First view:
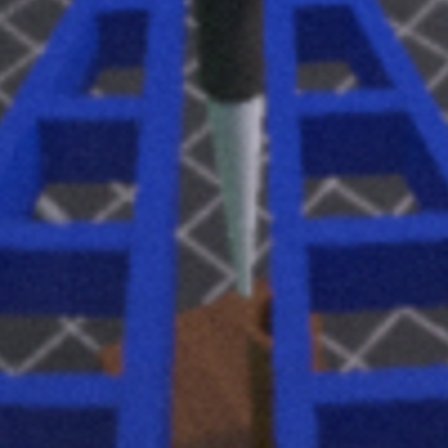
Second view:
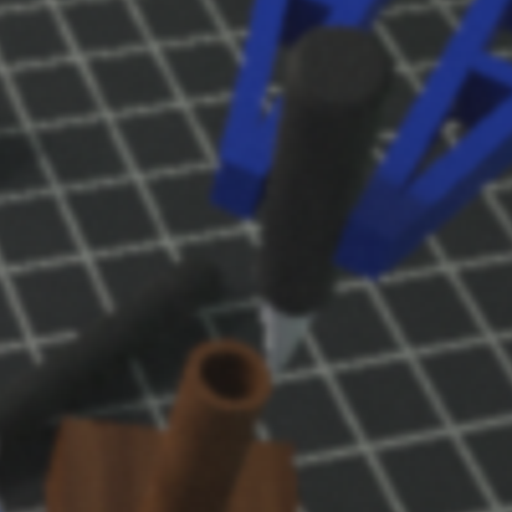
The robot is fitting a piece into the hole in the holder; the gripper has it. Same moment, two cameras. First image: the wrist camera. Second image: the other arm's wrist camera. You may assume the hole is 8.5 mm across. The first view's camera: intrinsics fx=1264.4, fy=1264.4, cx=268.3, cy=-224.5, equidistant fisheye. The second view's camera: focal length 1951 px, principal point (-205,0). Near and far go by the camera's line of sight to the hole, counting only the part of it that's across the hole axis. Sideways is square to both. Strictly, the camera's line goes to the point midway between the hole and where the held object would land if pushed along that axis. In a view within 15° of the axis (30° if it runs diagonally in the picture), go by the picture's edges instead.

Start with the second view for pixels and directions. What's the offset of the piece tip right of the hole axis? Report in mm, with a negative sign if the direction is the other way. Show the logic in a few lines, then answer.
Lower end at (275,367), hole at (229,374)
Gap along the axis ≈ 6.5 mm
Pushed straight in, it lands at (265,396)
Its miss has a component of 40.6 px right
Scale that way ≈ 7.62 px/mm
Offset = 40.6 / 7.62 = 5.3 mm
Answer: 5.3
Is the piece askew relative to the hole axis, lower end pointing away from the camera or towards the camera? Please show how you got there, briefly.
If it were straight, the piece would be seen about 39° from end-on
It's seen about 17° from end-on
Its top leans 39 - 17 = 22° towards the camera, so its lower end points away from the camera
Answer: away
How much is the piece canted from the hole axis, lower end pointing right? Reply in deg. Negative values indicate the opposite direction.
3
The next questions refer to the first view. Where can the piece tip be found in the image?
(244,294)
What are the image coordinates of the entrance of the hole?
(282,316)
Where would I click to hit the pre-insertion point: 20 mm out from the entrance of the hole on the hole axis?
(280,246)
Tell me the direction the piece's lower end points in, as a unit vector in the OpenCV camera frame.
[0.04, 0.97, 0.23]
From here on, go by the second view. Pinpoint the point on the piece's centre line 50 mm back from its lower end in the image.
(304,235)
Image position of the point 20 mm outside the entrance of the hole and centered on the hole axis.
(260,284)
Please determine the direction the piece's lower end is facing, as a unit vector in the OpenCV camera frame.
[0.15, 0.46, 0.88]
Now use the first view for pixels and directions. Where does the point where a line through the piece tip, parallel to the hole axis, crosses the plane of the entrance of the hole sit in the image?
(246,315)
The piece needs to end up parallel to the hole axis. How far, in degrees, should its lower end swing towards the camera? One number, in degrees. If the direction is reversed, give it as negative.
-22
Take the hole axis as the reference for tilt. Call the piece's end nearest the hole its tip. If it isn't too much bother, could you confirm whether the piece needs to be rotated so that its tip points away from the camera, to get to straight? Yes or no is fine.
Yes
